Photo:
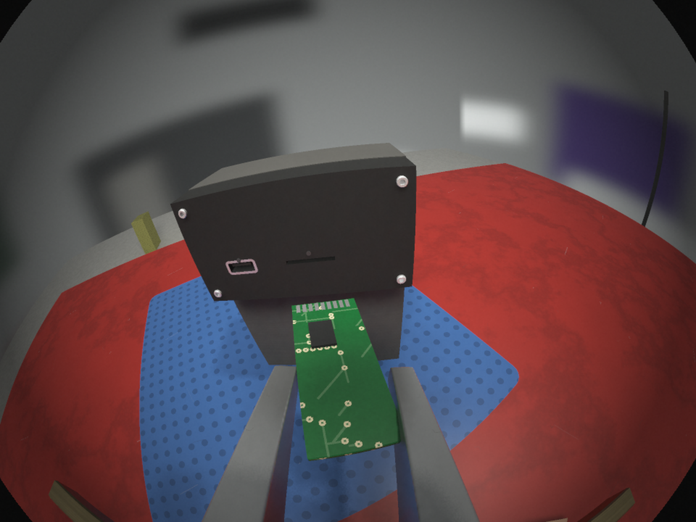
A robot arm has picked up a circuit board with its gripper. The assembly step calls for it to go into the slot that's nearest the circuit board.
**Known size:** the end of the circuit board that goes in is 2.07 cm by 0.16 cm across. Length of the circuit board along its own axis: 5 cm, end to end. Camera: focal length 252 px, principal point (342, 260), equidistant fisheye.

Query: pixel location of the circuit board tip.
(323, 303)

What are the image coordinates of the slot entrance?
(310, 260)

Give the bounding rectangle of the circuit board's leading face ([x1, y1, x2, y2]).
[291, 297, 353, 308]

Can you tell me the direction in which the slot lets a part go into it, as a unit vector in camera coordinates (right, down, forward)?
[0.00, -0.56, 0.83]

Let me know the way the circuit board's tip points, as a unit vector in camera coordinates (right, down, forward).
[-0.19, -0.49, 0.85]

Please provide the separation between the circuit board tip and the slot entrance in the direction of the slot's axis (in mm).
27.0

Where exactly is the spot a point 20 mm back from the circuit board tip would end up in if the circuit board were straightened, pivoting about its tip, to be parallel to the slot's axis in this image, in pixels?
(319, 353)

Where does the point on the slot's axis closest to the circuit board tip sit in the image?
(302, 305)

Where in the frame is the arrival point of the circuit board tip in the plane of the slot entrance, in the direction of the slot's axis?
(327, 258)

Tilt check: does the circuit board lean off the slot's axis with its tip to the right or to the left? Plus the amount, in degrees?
10 degrees left

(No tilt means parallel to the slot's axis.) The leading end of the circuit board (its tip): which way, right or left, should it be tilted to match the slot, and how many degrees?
Right, 10°

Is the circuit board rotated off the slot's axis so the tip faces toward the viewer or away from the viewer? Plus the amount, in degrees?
6 degrees away

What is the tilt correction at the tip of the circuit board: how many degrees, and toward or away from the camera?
6° toward the camera

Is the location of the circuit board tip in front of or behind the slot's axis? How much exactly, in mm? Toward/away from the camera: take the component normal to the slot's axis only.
2.3 mm in front

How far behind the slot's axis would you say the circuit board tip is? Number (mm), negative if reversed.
-2.3

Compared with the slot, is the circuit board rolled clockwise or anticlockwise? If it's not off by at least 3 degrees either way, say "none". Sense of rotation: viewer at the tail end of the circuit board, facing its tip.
Clockwise
